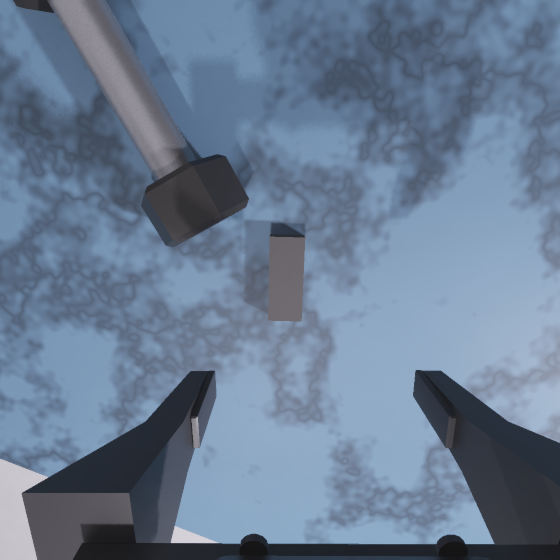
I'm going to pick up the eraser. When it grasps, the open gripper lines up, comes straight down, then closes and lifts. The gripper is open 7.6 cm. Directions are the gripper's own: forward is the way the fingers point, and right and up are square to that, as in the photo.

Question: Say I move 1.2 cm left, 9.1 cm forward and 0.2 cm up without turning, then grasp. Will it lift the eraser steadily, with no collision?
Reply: Yes.

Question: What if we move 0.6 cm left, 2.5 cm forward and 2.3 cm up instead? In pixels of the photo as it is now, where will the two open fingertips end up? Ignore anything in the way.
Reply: [211, 306] and [384, 306]

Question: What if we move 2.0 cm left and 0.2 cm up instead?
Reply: [164, 378] and [362, 378]
